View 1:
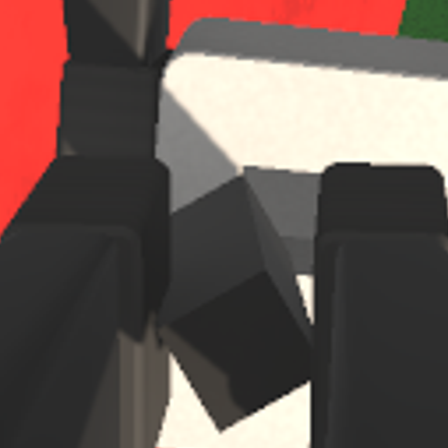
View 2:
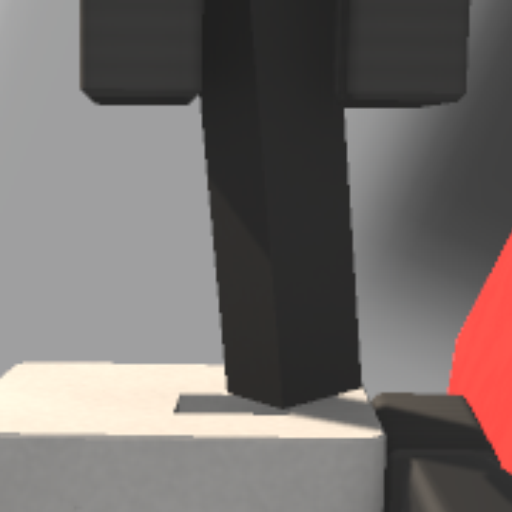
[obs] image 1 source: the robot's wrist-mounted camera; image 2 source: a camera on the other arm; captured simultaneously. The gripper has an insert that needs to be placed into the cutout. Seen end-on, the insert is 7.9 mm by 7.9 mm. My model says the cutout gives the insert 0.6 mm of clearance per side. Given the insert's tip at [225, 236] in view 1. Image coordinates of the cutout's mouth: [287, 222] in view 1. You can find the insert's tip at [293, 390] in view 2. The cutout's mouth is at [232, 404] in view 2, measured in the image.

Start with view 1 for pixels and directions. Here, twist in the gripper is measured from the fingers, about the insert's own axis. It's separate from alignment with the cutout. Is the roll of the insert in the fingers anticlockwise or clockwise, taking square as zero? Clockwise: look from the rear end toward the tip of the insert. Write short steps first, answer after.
Across its tip, its midline runs from [183, 260] to [266, 213]
Square in the fingers, that would run from [177, 236] to [272, 236]
So it's rolled about 30° anticlockwise
=> Anticlockwise

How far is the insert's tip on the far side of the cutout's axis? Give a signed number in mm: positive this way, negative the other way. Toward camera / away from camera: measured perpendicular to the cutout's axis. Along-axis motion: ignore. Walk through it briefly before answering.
View 1: tip at [225, 236], cutout at [287, 222]
View 2: tip at [293, 390], cutout at [232, 404]
Let g be the gap along the axis, d the offset away from view 1's camera, and s the offset to the right in view 1
s ≈ -4.8 mm
In view 1 it looks 1.9 mm out along the axis: 0.28 g + 0.96 d + 0.06 s = 1.9
In view 2 it looks 1.2 mm out along the axis: 0.98 g + 0.17 d + 0.02 s = 1.2
Solving: g = 1.0 mm, d = 2.0 mm
=> 2.0

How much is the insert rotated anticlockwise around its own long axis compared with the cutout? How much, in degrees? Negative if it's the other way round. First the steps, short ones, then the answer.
Across its tip, its midline runs from [183, 260] to [266, 213]
Matched to the cutout, that would run from [177, 232] to [272, 240]
So it's rolled about 35° anticlockwise
=> 35

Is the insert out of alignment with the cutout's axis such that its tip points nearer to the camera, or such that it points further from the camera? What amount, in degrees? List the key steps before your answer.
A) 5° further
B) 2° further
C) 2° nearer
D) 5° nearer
If it were straight, the insert would be seen about 17° from end-on
It's seen about 12° from end-on
Its rear end leans 17 - 12 = 5° nearer to the camera, so its tip points further from the camera
=> A

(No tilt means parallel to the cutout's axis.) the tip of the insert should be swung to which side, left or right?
right

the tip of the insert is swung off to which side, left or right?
left

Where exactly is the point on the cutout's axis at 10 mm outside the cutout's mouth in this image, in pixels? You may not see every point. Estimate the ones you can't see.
[281, 258]

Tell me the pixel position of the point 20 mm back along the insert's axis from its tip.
[233, 295]

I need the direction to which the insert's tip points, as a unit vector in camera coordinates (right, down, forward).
[-0.08, -0.19, 0.98]

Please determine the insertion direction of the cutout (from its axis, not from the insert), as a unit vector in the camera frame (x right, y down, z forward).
[0.03, -0.27, 0.96]

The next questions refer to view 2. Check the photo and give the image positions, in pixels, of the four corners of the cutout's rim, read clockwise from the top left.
[179, 393], [287, 395], [289, 415], [173, 413]

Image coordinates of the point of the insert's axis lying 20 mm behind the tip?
[274, 143]

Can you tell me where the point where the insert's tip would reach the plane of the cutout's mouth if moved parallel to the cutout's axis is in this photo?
[293, 401]

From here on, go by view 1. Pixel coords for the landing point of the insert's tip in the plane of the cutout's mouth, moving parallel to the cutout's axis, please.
[225, 233]

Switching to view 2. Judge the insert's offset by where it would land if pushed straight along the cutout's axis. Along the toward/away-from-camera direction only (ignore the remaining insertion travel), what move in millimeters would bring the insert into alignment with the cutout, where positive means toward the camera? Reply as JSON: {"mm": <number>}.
{"mm": 1.6}

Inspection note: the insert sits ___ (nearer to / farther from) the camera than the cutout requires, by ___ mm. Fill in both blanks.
Farther from, 1.6 mm
